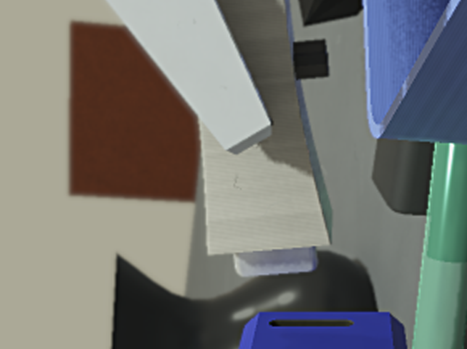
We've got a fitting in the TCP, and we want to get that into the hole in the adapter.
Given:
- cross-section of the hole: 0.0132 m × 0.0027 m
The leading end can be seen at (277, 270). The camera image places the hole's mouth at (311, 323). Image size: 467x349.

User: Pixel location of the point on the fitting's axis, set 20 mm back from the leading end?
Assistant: (259, 154)
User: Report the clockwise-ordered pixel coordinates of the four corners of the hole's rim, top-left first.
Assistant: (271, 319), (351, 319), (351, 326), (270, 326)
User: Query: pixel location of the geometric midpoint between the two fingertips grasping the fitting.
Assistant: (252, 127)
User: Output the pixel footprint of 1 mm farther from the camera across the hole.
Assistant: 2.3
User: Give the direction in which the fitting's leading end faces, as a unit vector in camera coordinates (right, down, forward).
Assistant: [0.10, 0.86, 0.49]
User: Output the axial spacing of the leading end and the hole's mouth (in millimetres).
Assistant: 9.2
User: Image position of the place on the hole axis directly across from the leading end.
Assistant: (310, 268)
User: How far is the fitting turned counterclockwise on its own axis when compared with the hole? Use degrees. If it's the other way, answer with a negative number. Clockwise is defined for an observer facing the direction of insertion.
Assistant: -1
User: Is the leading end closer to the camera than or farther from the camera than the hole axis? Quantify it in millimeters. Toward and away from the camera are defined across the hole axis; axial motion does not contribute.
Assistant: 0.5 mm closer
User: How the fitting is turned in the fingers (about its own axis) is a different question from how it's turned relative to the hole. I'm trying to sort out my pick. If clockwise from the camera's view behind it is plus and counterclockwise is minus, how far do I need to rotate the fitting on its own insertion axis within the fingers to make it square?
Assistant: -8°
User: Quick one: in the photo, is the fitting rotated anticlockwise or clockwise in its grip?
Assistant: It's rotated clockwise in its grip.
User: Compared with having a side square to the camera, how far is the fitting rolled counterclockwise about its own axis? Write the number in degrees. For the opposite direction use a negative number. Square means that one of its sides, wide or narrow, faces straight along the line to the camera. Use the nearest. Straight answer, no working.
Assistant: -8
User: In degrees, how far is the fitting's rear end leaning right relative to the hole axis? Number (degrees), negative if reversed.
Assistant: -6
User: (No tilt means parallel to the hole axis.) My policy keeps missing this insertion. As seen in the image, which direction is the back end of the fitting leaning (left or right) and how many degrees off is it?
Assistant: Left, 6 degrees
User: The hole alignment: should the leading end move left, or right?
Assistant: Right
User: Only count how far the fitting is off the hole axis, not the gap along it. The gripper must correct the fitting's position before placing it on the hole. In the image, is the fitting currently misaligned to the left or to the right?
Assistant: To the left
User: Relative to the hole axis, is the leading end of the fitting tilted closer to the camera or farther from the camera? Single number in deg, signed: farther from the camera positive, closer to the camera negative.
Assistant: 12
